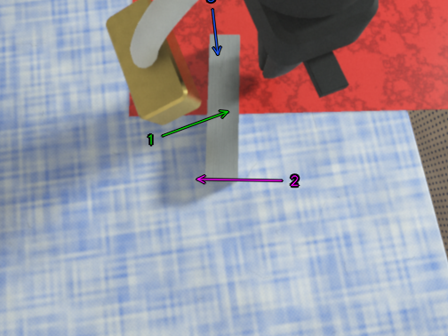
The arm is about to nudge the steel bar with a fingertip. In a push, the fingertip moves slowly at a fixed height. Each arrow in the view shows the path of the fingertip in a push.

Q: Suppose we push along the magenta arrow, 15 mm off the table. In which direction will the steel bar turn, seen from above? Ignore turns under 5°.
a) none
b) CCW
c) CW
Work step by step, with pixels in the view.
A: The push goes from (281, 180) to (197, 179).
In the view, it goes mostly left.
The center of mass is at (223, 107).
The push's line passes below the center of mass.
Pushing left, below the center of mass, turns it clockwise.
Answer: c
